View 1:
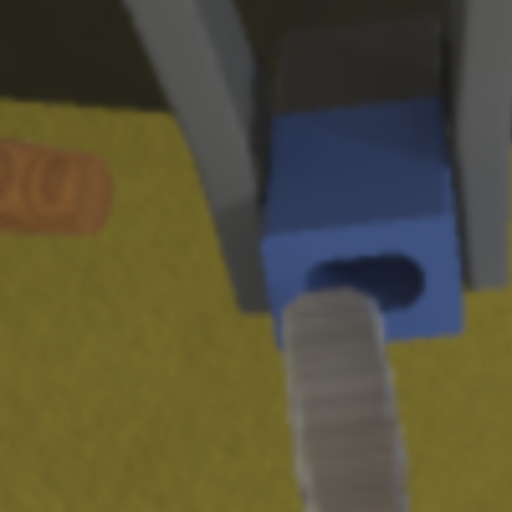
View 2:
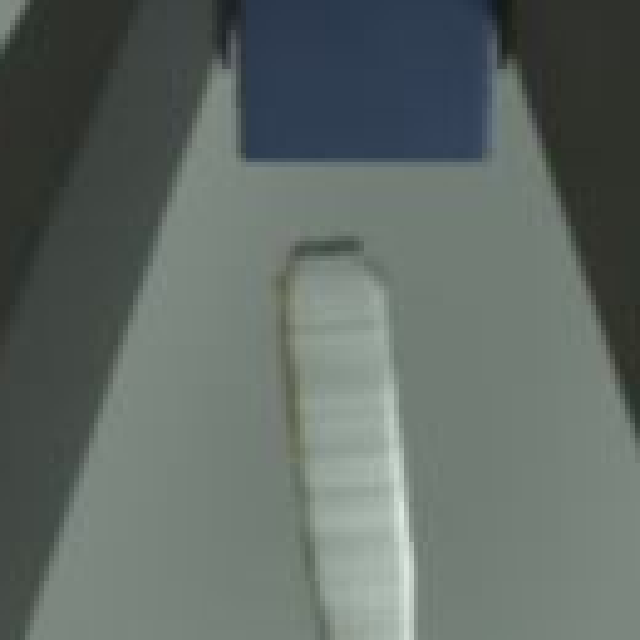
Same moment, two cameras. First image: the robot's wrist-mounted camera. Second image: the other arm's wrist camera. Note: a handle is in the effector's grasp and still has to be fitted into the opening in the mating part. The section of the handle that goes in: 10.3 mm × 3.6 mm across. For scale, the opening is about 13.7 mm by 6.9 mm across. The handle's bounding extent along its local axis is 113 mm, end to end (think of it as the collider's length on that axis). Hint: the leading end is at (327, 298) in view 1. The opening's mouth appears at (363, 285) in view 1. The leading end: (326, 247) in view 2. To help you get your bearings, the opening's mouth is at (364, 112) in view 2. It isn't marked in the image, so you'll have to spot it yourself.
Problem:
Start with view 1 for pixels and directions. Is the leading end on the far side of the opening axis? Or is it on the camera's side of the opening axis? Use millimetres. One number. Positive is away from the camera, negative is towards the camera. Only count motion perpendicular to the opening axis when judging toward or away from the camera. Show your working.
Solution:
View 1: leading end at (327, 298), opening at (363, 285)
View 2: leading end at (326, 247), opening at (364, 112)
Let g be the gap along the axis, d the offset away from view 1's camera, and s the offset to the right in view 1
s ≈ -3.9 mm
In view 1 it looks 1.5 mm out along the axis: 0.42 g + 0.91 d + 0.02 s = 1.5
In view 2 it looks 11.7 mm out along the axis: 0.82 g - 0.57 d - 0.09 s = 11.7
Solving: g = 11.4 mm, d = -3.5 mm
Final answer: -3.5
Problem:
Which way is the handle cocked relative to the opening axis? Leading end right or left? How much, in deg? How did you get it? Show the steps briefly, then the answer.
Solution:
Leading end at (327, 298)
30 mm back along its center line: (346, 430)
If it were straight, that would be at (322, 435)
The difference has a component of 24.1 px right
At about 10.58 px/mm, that's 24.1 / 10.58 = 2.3 mm
Its back end leans asin(2.3 / 30) = 4° that way, so its leading end points left
Final answer: 4 degrees left
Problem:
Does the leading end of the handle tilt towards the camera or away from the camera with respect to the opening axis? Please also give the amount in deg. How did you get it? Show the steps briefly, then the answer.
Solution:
If it were straight, the handle would be seen about 25° from end-on
It's seen about 25° from end-on
Its back end leans 25 - 25 = 0°
Final answer: 0 degrees
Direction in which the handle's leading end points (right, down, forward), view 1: [-0.08, -0.51, 0.86]
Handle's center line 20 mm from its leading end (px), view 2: (345, 423)
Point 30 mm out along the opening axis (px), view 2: (364, 379)
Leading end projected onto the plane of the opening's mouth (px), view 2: (325, 140)
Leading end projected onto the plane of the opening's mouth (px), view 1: (329, 254)
